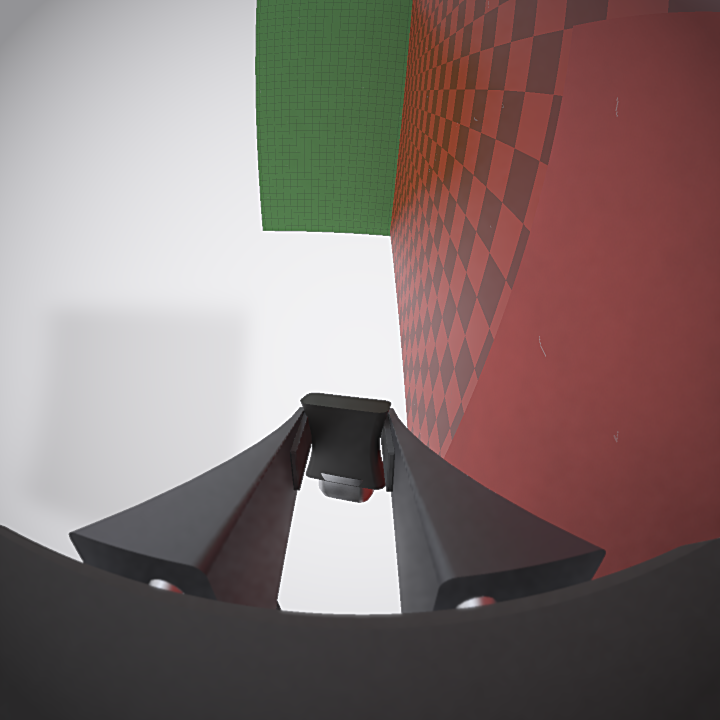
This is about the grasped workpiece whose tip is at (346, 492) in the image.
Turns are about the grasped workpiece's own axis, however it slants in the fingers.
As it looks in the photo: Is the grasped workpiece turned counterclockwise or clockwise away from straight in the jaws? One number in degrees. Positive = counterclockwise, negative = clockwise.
-16
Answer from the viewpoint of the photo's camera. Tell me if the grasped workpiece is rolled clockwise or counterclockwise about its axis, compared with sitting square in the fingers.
clockwise
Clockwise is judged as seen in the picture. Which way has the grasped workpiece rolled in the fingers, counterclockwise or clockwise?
clockwise
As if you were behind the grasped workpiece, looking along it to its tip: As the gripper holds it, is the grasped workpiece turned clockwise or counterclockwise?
clockwise
